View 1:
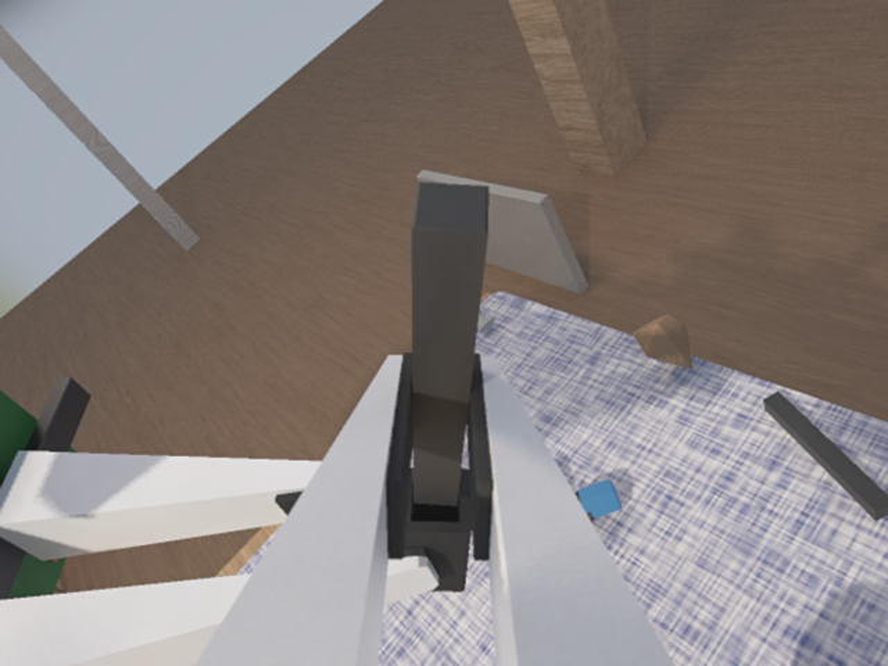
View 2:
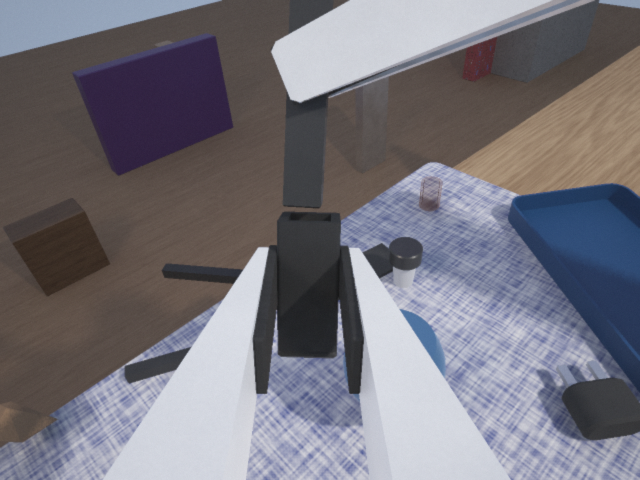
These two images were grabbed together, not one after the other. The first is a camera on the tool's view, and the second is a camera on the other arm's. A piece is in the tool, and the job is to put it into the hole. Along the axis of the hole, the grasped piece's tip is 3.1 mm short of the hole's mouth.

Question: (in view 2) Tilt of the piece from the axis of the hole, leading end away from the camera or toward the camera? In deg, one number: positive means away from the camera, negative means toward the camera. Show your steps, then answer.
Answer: If it were straight, the piece would be seen about 81° from end-on
It's seen about 83° from end-on
Its rear end leans 83 - 81 = 2° away from the camera, so its leading end points toward the camera
=> -2
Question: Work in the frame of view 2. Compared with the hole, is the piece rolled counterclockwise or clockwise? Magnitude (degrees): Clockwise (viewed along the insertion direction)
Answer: clockwise, 2°
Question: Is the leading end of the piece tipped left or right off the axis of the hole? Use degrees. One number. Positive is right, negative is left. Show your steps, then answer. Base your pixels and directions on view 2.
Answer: Leading end at x=303, y=205
30 mm back along its center line: x=308, y=87
If it were straight, that would be at x=304, y=87
The difference has a component of 3.9 px right
At about 3.96 px/mm, that's 3.9 / 3.96 = 1.0 mm
Its rear end leans asin(1.0 / 30) = 2° that way, so its leading end points left
=> -2
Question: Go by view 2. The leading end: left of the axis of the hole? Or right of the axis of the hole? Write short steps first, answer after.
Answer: Leading end at x=303, y=205, hole at x=310, y=217
Gap along the axis ≈ 3.1 mm
Pushed straight in, it lands at x=303, y=216
Its miss has a component of 7.1 px left
Scale that way ≈ 3.72 px/mm
Offset = 7.1 / 3.72 = 1.9 mm
=> left
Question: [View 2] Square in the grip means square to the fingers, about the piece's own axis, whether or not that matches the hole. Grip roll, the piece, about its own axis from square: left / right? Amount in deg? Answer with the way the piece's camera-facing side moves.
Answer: left, 2°
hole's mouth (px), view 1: x=435, y=499
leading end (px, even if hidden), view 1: x=436, y=485
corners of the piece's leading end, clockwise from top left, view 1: x=418, y=466, x=456, y=468, x=455, y=504, x=415, y=502
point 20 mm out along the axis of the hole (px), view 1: x=436, y=453
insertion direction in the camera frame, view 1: [-0.01, 0.66, 0.75]
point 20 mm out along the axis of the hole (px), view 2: x=311, y=140
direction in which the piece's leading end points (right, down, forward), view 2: [-0.05, 0.98, 0.21]
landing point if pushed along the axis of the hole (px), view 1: x=436, y=491
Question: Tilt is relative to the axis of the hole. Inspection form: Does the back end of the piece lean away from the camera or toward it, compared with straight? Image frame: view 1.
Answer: The back end leans 2° toward the camera.
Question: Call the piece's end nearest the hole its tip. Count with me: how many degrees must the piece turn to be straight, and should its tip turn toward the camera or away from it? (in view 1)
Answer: 2 degrees, toward the camera.
